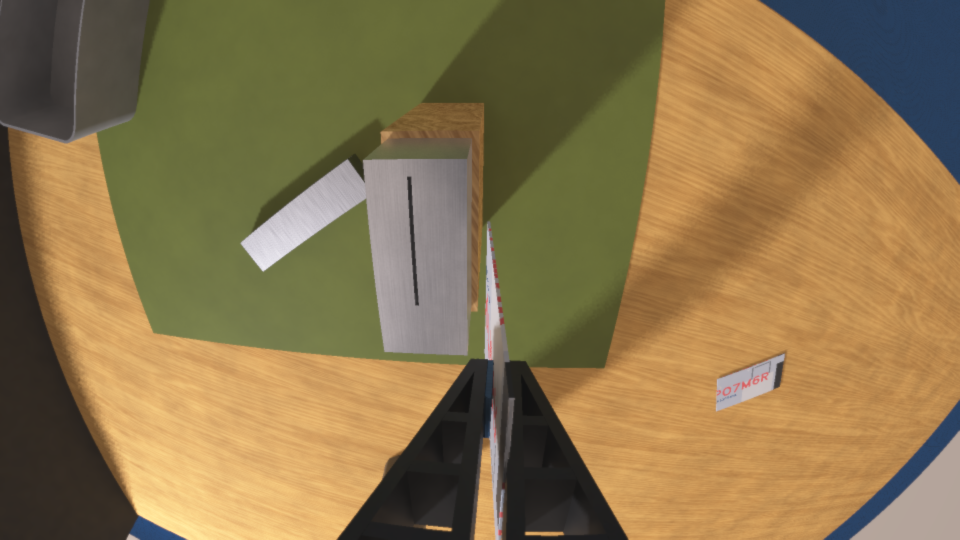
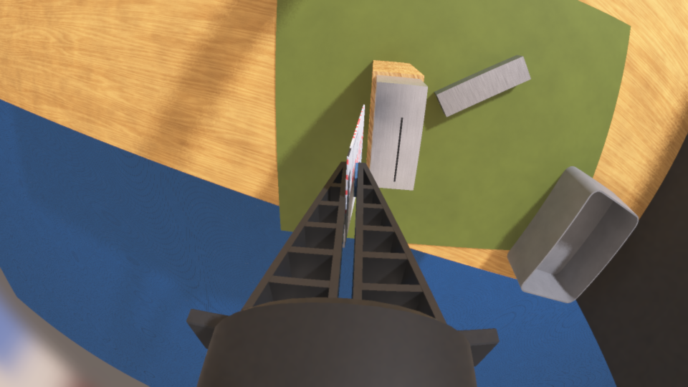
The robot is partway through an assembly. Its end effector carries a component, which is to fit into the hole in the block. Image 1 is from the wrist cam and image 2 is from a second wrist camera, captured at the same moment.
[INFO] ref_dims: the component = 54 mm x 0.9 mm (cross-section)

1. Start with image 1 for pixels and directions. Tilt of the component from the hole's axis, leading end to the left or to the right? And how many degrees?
2 degrees left
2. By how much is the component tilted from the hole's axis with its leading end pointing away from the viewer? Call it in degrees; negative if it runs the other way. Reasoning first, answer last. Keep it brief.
Leading end at (487, 291)
50 mm back along its center line: (494, 381)
If it were straight, that would be at (484, 388)
The difference has a component of 7.9 px toward the viewer
At about 2.75 px/mm, that's 7.9 / 2.75 = 2.9 mm
Its rear end leans asin(2.9 / 50) = 3° that way, so its leading end points away from the viewer
Answer: 3
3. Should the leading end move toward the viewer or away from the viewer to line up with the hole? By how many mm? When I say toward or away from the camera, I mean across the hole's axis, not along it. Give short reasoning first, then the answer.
Image 1: leading end at (487, 291), hole at (412, 245)
Image 2: leading end at (362, 140), hole at (398, 151)
Let g be the gap along the axis, d the offset away from image 1's camera, and s the offset to the right in image 1
s ≈ 30.4 mm
In image 1 it looks 5.8 mm out along the axis: 0.46 g + 0.87 d - 0.18 s = 5.8
In image 2 it looks -12.6 mm out along the axis: 0.37 g - 0.83 d - 0.42 s = -12.6
Solving: g = 13.5 mm, d = 5.8 mm
Answer: 5.8 mm toward
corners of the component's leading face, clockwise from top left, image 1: (487, 224), (489, 224), (487, 348), (484, 348)
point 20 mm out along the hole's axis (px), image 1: (403, 270)
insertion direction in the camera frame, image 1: [0.03, -0.47, 0.88]
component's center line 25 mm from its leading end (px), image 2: (358, 154)
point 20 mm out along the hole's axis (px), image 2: (400, 161)
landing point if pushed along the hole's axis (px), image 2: (362, 134)
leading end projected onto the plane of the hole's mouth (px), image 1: (487, 273)
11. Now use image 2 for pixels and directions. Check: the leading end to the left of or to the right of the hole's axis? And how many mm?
27.0 mm left
